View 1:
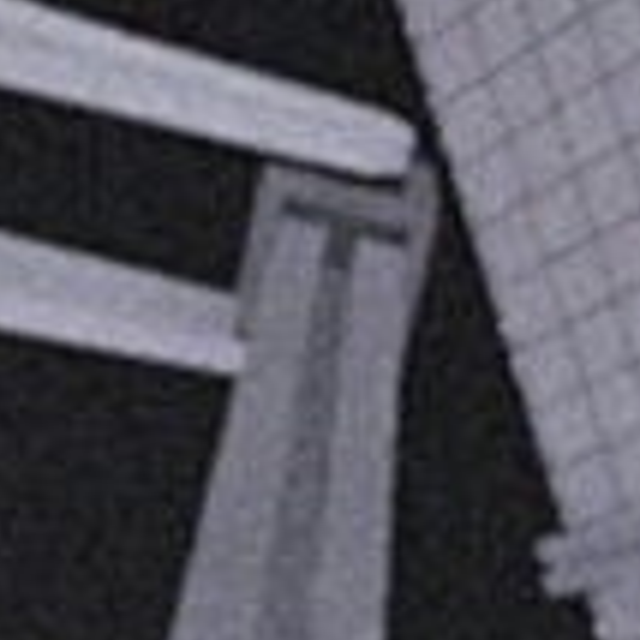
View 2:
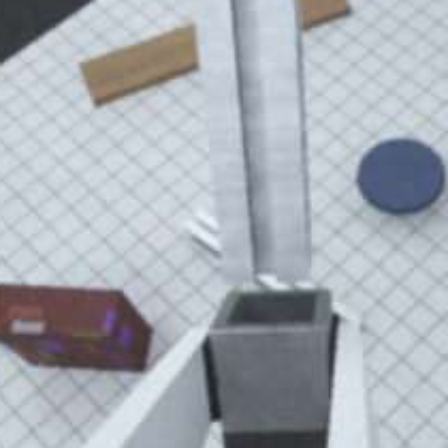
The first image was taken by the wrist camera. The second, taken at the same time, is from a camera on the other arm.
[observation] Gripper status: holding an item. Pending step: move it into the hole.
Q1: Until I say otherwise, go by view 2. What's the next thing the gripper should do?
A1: It's lined up and straight, so slide it straight in.
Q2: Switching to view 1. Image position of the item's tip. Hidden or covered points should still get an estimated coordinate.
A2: (328, 293)
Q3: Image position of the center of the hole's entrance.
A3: (332, 275)
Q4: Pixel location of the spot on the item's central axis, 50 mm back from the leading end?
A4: (302, 451)
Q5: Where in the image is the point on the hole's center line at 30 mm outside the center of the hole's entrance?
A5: (321, 355)
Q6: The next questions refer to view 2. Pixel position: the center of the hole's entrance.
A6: (274, 307)
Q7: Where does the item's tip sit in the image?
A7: (270, 269)
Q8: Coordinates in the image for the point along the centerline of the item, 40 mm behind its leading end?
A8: (252, 32)
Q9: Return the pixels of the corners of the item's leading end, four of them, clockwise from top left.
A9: (236, 258), (312, 257), (307, 282), (223, 283)
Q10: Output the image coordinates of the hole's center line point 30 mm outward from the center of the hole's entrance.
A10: (260, 145)
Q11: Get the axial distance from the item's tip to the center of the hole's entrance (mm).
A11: 7.7 mm
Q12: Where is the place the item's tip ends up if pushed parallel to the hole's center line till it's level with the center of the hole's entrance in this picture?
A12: (273, 308)
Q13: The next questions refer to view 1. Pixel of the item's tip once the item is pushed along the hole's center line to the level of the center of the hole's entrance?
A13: (330, 274)
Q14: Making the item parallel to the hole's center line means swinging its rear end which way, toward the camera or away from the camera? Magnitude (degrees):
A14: 0 degrees
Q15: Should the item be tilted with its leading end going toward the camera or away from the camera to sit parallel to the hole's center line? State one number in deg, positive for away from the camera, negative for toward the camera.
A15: 0
